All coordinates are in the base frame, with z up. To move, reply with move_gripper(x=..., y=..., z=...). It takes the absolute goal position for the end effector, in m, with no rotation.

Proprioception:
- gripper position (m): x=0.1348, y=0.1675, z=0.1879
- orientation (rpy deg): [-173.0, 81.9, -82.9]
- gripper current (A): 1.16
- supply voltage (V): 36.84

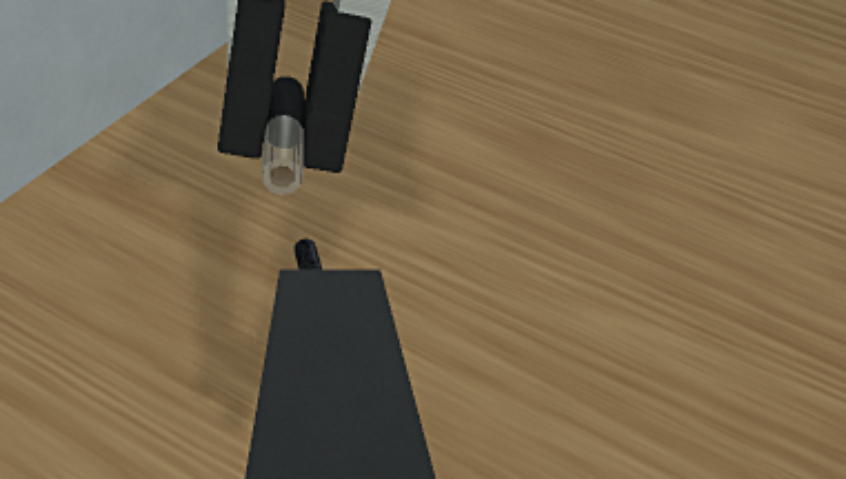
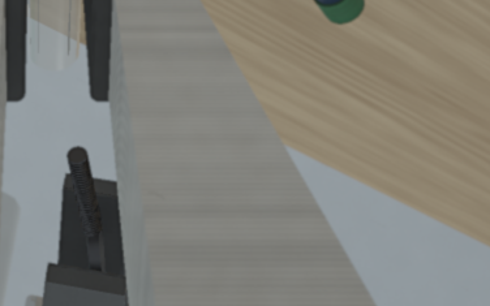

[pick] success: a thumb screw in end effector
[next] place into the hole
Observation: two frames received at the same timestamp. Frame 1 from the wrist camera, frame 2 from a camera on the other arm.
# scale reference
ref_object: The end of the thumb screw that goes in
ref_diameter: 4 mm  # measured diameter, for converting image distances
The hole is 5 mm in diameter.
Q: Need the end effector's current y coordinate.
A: 0.1675 m
